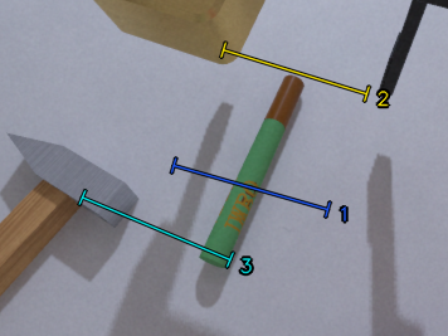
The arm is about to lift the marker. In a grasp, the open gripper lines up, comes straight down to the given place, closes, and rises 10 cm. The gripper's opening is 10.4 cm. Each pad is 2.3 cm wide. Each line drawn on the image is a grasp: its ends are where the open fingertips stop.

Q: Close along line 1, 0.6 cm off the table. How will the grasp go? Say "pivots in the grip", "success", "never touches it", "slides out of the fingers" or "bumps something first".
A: success
